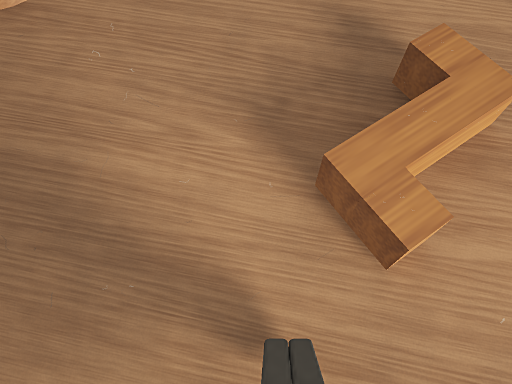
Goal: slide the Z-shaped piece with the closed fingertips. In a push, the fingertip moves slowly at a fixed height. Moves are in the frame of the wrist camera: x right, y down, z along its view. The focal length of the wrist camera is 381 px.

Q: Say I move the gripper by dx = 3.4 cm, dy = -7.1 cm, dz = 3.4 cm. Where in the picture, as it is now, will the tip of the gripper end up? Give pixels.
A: (359, 162)

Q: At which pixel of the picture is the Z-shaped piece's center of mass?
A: (417, 137)

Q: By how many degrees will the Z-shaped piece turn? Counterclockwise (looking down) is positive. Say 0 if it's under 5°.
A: -10
